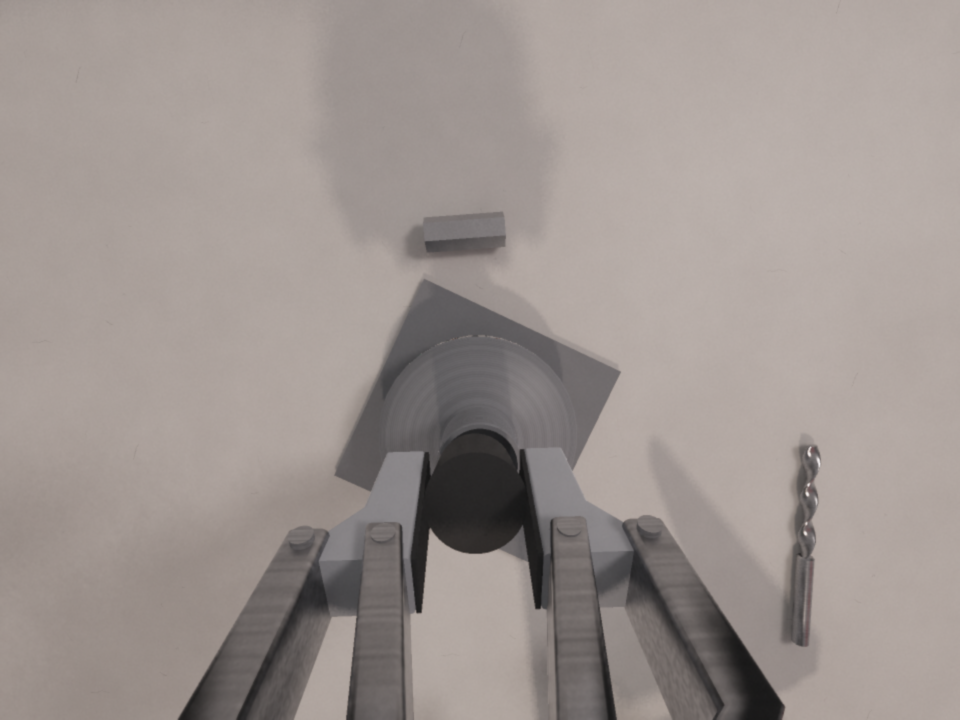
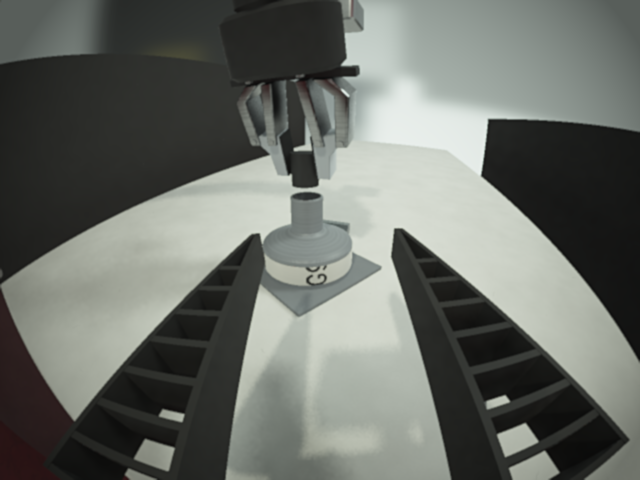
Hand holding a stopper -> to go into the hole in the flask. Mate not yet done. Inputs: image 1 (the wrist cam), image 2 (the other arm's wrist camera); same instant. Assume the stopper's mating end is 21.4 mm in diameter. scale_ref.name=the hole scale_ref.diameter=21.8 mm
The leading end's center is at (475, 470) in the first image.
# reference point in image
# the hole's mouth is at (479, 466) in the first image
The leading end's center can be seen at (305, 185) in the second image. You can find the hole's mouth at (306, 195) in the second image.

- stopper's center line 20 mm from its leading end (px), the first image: (475, 495)
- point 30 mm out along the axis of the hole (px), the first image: (482, 505)
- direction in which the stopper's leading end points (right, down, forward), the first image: [-0.02, -0.06, 1.00]
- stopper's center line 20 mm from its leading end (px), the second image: (305, 158)
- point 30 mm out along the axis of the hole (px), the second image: (306, 156)
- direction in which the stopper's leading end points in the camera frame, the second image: [-0.02, 0.90, 0.43]
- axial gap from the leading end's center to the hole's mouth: 8 mm
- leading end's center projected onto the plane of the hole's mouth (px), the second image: (305, 195)
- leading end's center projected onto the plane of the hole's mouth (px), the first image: (474, 462)
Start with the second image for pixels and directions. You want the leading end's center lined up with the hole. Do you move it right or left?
right
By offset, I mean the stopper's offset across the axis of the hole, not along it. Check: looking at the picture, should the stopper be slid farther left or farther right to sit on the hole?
Farther right
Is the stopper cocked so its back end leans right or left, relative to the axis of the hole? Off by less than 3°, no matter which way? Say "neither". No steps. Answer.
neither
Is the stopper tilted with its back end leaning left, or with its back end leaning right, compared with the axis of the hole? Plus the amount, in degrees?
right, 0.3°
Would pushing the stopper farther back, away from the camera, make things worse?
Yes
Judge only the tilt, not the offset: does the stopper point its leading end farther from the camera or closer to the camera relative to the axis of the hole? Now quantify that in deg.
closer, 0.7°
